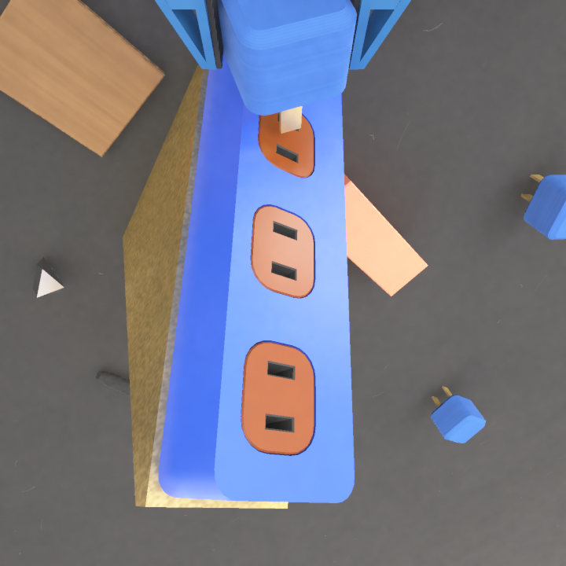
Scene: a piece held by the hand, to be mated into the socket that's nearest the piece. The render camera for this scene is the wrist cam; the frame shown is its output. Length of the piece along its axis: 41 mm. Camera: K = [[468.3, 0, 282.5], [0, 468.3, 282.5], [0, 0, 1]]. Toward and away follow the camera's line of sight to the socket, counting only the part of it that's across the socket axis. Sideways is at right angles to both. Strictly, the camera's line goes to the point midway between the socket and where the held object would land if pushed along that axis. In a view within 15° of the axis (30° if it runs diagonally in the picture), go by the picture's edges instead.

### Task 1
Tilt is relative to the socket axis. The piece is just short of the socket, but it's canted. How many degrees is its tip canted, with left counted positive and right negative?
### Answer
-28°

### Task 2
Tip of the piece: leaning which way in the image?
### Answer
Right

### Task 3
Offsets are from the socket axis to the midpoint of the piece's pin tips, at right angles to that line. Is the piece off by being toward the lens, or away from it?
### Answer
Away from the lens, 1 mm.

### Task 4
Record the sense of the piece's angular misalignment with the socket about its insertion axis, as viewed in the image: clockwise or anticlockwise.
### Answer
anticlockwise

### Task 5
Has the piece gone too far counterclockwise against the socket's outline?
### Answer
Yes

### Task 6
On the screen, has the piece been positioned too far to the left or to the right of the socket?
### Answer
It has been positioned too far to the left.

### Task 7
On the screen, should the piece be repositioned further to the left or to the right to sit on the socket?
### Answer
It should be repositioned further to the right.

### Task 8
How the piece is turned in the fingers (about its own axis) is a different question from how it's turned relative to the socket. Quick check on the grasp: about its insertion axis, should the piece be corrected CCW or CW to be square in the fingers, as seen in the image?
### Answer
CW

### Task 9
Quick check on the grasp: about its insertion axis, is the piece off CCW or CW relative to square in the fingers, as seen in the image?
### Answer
CCW

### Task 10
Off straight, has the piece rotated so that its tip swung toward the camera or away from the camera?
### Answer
Away from the camera

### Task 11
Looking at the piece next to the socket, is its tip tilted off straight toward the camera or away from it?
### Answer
Its tip is tilted off away from the camera.

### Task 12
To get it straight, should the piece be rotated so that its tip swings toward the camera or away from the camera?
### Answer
Toward the camera
